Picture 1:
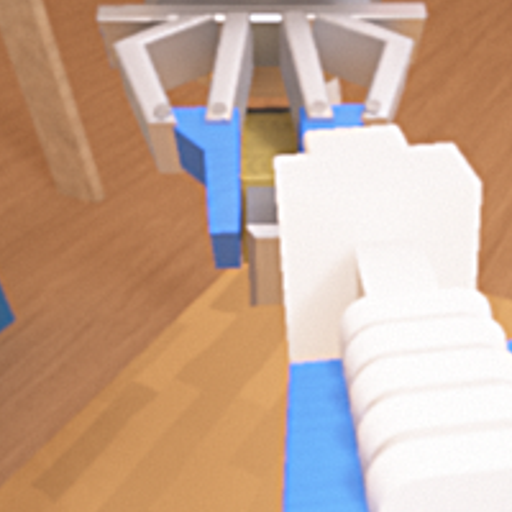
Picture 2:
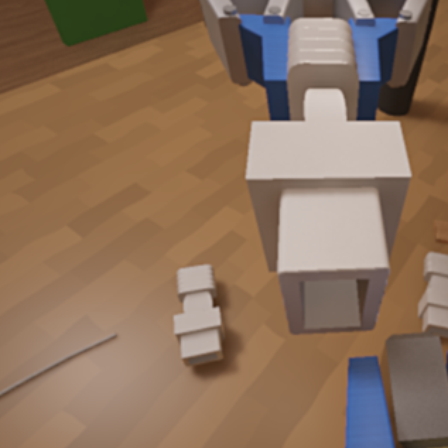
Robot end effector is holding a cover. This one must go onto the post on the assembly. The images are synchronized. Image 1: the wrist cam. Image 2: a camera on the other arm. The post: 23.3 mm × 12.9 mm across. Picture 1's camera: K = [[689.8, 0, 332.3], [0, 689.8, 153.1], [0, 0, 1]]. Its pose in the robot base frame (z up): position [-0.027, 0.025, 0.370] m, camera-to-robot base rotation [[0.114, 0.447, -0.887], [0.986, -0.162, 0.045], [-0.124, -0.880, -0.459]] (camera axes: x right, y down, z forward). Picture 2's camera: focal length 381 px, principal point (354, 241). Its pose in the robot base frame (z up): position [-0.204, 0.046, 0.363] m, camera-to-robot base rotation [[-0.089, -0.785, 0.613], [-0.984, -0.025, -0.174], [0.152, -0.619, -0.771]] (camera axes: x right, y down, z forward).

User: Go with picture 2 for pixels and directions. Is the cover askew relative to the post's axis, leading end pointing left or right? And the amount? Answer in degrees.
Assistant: 0°
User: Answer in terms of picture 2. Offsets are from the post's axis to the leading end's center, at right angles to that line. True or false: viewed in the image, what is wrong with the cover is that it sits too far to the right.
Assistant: False
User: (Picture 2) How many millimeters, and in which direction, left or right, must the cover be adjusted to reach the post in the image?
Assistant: 16 mm, right
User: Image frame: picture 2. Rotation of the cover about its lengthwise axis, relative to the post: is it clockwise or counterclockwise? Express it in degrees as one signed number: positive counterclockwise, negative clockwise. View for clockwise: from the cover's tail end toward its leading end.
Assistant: +3
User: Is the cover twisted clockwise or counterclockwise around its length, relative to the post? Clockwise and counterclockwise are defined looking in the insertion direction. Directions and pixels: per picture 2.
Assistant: Counterclockwise
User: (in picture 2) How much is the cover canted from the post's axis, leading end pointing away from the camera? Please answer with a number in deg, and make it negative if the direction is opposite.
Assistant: 0
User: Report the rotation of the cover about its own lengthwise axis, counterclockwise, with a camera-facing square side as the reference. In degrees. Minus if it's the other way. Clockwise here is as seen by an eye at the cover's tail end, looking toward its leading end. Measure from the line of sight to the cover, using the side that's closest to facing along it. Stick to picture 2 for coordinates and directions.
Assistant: +2
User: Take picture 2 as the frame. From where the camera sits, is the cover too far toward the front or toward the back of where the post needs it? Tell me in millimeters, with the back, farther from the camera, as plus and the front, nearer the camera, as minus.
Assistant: -24 mm
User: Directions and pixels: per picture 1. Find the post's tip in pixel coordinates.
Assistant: (275, 270)
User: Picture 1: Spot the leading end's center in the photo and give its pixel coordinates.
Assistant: (352, 192)
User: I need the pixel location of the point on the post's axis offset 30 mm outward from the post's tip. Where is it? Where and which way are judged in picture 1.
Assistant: (279, 350)
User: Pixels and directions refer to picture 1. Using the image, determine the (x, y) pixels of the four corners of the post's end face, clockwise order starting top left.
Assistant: (255, 236), (293, 235), (293, 302), (257, 304)
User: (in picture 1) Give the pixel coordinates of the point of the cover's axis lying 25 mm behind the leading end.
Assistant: (369, 247)
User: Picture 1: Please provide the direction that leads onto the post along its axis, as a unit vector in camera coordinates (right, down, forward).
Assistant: [-0.11, -0.39, 0.92]
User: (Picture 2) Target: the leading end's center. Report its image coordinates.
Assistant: (333, 306)
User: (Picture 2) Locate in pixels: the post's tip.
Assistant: (405, 346)
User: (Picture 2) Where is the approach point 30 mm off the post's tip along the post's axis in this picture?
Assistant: (390, 252)
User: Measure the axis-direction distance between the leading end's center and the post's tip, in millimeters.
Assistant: 3
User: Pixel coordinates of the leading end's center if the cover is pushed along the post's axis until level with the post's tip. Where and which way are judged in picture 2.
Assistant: (334, 318)
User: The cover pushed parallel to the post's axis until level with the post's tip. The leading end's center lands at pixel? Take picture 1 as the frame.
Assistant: (351, 187)
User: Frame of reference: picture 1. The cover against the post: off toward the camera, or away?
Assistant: toward the camera
